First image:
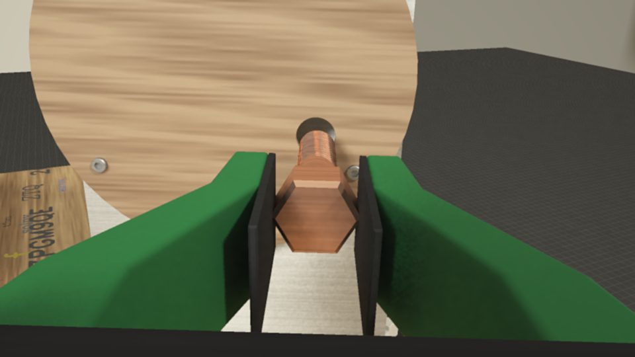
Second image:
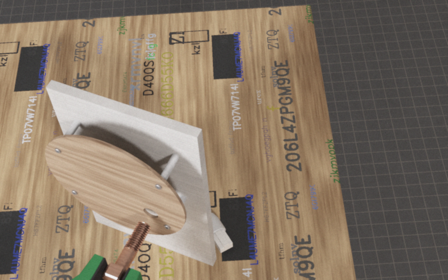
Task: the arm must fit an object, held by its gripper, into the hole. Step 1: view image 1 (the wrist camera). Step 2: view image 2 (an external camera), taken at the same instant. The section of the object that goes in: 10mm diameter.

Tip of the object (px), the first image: [317, 147]
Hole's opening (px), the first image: [315, 136]
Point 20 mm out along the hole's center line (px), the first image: [314, 160]
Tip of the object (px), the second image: [144, 225]
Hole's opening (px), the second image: [150, 213]
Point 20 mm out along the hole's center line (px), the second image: [137, 237]
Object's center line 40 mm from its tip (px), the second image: [116, 274]
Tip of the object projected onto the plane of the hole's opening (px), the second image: [151, 213]
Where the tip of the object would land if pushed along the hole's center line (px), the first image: [317, 136]
